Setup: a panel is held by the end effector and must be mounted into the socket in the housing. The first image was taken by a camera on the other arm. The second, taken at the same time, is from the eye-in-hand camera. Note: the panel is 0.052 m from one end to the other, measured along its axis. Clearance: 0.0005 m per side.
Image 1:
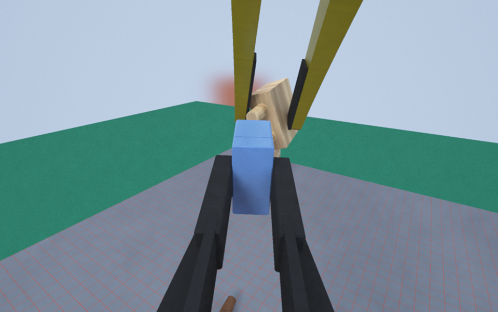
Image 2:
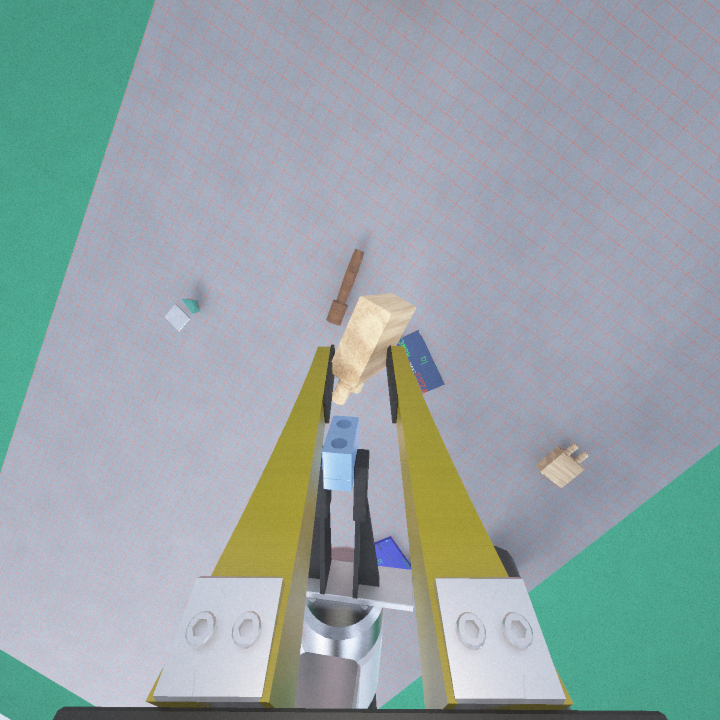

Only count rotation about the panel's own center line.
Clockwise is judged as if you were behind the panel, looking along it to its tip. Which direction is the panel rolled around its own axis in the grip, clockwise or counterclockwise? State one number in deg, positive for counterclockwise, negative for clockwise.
-28
